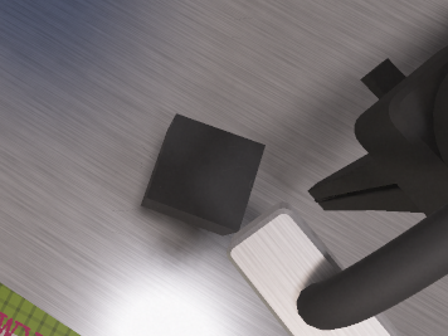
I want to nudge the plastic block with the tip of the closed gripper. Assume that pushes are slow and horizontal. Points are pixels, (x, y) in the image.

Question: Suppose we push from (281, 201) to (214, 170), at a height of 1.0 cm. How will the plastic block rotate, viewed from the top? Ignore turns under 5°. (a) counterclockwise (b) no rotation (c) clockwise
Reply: a
